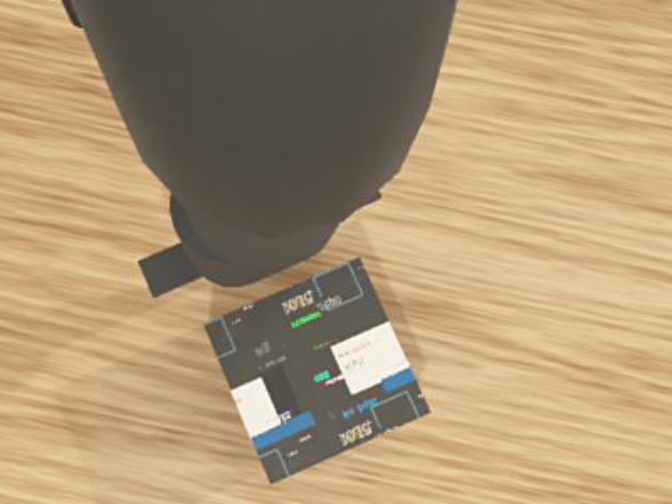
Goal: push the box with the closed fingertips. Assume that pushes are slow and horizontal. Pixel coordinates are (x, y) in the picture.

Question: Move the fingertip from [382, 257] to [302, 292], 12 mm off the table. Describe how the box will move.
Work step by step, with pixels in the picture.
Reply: In the picture, it goes mostly left.
The center of mass is at [311, 368].
The push's line passes above the center of mass.
Pushing left, above the center of mass, turns it counterclockwise.
Answer: It slides, and turns counterclockwise by about 30° (seen from above).
